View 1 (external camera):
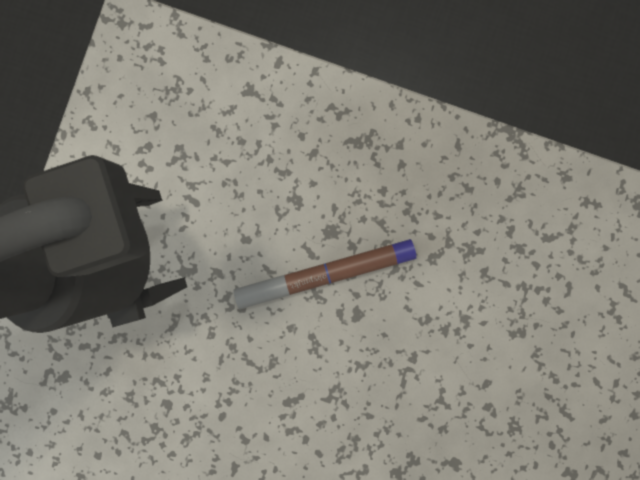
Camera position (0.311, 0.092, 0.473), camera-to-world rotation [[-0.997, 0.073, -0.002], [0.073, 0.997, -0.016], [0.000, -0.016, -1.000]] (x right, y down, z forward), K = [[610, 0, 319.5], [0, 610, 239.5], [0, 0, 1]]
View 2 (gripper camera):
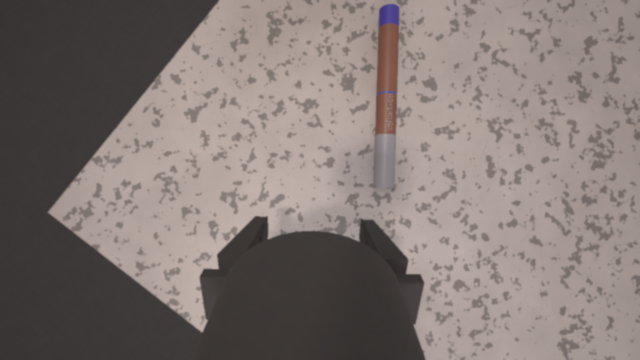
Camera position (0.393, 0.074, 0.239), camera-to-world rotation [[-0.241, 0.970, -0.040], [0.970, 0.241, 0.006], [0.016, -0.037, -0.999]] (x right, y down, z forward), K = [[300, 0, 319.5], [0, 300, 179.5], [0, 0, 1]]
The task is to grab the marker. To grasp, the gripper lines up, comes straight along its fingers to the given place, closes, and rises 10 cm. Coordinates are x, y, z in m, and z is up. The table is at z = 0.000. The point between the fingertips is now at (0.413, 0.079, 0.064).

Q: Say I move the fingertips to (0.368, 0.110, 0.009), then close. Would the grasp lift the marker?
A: Yes

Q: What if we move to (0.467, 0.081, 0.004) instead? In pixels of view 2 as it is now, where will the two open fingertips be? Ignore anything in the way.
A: (266, 286) and (334, 288)

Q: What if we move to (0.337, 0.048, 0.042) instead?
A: (257, 98) and (337, 101)

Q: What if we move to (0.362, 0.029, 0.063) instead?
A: (207, 121) and (298, 124)

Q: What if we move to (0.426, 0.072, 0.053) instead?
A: (254, 241) and (341, 244)

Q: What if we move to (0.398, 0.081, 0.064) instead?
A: (278, 200) and (369, 203)

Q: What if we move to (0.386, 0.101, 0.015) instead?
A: (317, 190) and (387, 192)

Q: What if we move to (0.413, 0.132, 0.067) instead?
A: (358, 248) and (450, 251)

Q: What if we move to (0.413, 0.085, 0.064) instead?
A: (279, 228) and (370, 231)
